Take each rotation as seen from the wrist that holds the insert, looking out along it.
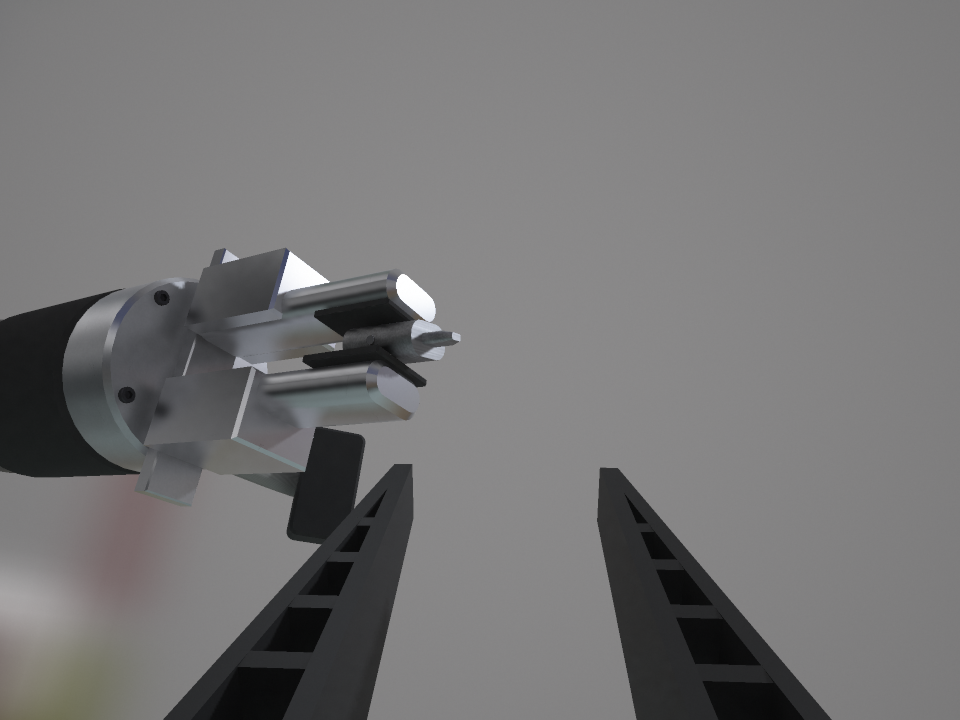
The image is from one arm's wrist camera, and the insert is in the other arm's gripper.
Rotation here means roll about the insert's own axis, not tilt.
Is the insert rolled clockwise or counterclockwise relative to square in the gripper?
clockwise
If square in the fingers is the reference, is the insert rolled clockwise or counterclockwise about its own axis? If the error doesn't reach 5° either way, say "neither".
clockwise
